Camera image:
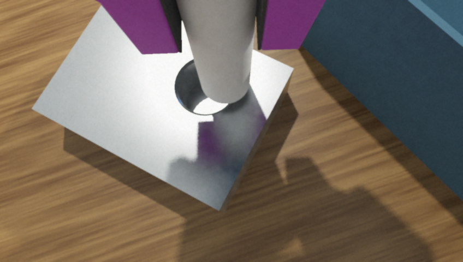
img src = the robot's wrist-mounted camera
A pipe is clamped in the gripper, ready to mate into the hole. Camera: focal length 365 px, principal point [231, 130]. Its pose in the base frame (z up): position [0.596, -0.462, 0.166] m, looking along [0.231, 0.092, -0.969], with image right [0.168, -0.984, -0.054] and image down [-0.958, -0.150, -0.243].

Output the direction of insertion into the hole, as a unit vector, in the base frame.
[0.00, 0.00, -1.00]
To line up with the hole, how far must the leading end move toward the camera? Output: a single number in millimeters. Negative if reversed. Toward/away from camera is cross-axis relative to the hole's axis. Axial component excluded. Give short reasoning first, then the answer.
Leading end at [225, 80], hole at [205, 85]
Gap along the axis ≈ 6.9 mm
Pushed straight in, it lands at [226, 86]
Its miss has a component of 6.6 px toward the camera
Scale that way ≈ 2.31 px/mm
Offset = 6.6 / 2.31 = 2.9 mm
Answer: -2.9
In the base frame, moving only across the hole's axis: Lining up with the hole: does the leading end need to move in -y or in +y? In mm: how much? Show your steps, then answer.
Move right ≈ -8.0 mm, along [0.41, -0.91, 0.00]
Move away from the camera ≈ 2.9 mm, along [0.91, 0.41, 0.00]
y: -8.0 × -0.91 + 2.9 × 0.41 = 8.5 mm
Answer: +y, 8.5 mm
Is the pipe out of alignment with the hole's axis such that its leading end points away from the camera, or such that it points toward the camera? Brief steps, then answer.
Leading end at [225, 80]
50 mm back along its center line: [218, 10]
If it were straight, that would be at [211, 5]
The difference has a component of 6.1 px toward the camera
At about 3.49 px/mm, that's 6.1 / 3.49 = 1.7 mm
Its rear end leans asin(1.7 / 50) = 2° that way, so its leading end points away from the camera
Answer: away
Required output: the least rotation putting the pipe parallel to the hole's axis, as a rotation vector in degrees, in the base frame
[-2, 1, 0]
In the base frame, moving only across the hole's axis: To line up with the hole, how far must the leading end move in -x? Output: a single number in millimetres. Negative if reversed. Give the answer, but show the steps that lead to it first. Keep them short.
Move right ≈ -8.0 mm, along [0.41, -0.91, 0.00]
Move away from the camera ≈ 2.9 mm, along [0.91, 0.41, 0.00]
x: -8.0 × 0.41 + 2.9 × 0.91 = -0.6 mm
Answer: 0.6
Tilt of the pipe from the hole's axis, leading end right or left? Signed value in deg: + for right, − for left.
-2
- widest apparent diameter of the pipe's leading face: 49 px
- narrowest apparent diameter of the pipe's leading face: 46 px
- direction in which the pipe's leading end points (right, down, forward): [0.02, 0.22, 0.98]
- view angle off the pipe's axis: 21°
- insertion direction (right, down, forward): [0.05, 0.24, 0.97]
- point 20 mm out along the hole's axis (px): [198, 64]
